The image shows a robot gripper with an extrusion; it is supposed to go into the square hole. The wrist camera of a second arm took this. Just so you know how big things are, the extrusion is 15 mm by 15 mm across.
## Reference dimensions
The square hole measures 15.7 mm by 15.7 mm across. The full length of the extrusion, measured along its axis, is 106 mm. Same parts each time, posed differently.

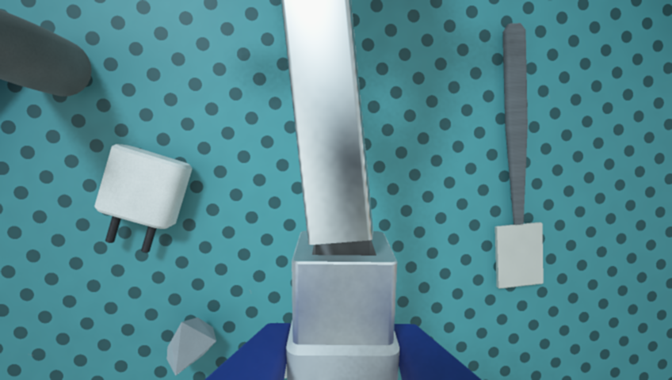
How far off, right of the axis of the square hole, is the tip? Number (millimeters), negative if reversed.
-0.2
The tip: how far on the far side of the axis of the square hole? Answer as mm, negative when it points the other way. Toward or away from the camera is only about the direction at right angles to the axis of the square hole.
-5.2
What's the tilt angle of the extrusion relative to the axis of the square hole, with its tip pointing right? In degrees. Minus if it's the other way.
7
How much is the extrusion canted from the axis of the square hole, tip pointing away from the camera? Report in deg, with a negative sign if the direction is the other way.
-6
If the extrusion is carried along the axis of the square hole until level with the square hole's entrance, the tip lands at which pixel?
(342, 251)
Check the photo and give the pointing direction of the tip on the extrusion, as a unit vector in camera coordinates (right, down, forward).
[0.10, 0.99, 0.08]

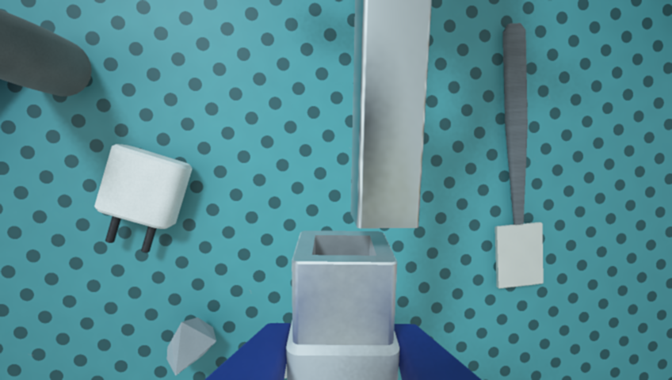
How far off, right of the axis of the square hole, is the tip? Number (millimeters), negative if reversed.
10.0
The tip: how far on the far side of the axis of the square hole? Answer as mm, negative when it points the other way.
-0.4
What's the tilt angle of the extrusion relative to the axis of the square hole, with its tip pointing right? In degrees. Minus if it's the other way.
0
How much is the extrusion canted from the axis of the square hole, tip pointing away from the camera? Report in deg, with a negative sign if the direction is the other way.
0
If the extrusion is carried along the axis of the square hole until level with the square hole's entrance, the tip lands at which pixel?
(381, 246)
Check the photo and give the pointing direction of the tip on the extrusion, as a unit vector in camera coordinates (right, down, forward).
[-0.01, 0.98, 0.18]

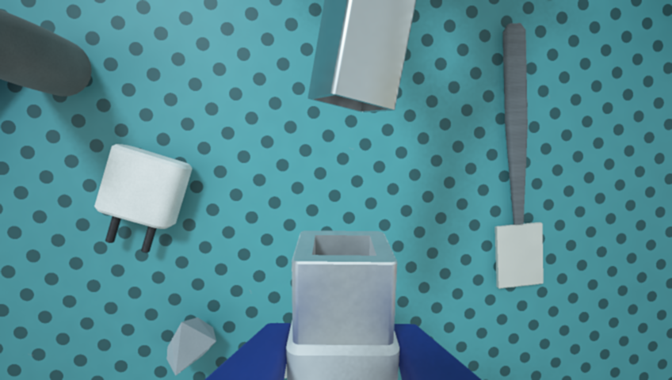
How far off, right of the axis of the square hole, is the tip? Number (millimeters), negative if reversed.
0.9
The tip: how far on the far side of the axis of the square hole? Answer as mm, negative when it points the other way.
-9.5
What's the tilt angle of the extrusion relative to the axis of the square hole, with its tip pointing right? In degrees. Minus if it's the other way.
-9
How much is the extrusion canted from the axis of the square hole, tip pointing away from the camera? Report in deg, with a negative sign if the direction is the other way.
-5
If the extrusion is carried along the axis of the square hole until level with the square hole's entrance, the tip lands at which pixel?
(346, 257)
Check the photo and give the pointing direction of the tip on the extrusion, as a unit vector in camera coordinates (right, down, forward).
[-0.18, 0.98, 0.10]

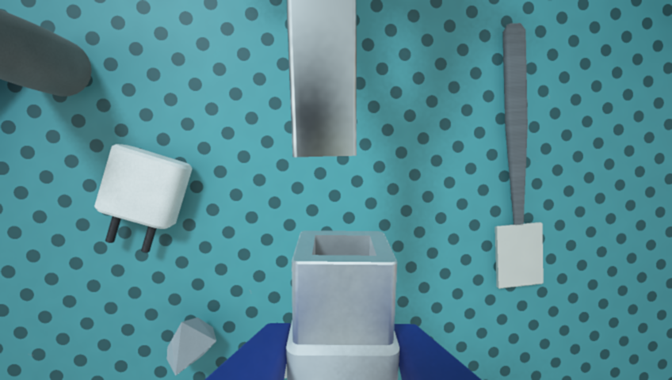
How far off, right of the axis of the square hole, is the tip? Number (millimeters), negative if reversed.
-5.5
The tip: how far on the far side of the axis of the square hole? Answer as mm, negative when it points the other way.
-0.3
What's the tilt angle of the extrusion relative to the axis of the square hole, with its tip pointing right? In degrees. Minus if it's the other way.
2
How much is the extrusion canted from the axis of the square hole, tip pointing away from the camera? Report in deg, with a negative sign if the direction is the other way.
1
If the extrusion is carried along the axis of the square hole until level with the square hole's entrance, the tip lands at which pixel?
(322, 244)
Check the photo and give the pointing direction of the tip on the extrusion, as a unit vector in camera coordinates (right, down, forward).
[0.01, 0.98, 0.21]

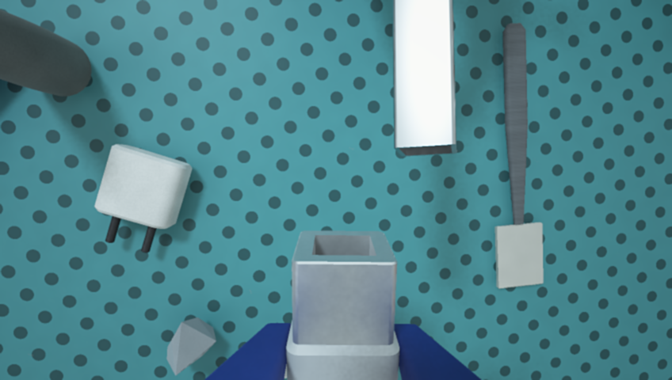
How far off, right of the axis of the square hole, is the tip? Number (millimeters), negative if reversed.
20.8
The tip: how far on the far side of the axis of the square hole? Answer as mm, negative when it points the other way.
7.7
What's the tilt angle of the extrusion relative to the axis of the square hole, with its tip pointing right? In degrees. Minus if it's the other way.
3
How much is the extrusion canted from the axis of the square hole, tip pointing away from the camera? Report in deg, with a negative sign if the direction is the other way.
-14
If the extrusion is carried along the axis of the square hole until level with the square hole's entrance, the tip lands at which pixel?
(421, 239)
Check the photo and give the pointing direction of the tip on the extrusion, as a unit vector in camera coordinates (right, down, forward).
[0.00, 1.00, -0.06]

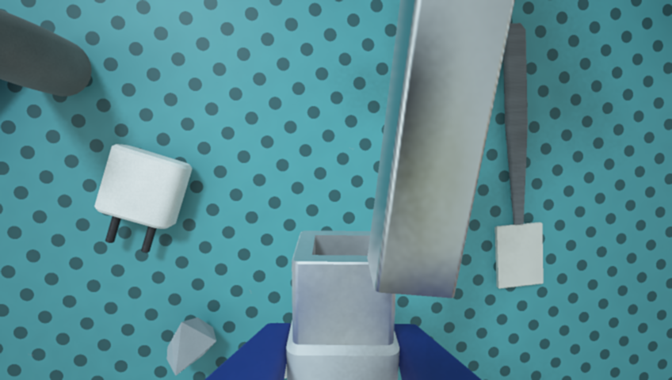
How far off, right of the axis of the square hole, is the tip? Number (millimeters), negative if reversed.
14.8
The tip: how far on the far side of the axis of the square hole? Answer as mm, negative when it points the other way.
-20.1
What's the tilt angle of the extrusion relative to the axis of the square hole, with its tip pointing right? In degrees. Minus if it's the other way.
-5
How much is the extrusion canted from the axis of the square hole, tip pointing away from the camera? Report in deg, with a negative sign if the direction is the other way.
4
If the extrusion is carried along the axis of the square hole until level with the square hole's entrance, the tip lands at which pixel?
(406, 280)
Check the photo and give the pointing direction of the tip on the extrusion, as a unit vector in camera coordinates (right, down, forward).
[-0.09, 0.96, 0.26]

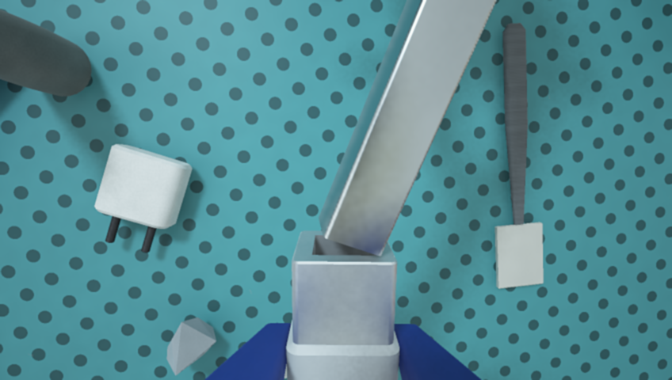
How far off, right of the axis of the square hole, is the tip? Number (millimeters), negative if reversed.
1.2
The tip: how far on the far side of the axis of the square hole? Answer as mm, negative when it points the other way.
-3.5
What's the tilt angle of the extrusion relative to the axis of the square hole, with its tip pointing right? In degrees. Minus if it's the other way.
-21
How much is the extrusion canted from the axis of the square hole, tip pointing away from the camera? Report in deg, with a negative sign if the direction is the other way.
0
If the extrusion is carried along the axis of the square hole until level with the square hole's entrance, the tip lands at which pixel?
(347, 249)
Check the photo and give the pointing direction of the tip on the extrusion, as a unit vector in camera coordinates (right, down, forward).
[-0.37, 0.91, 0.18]
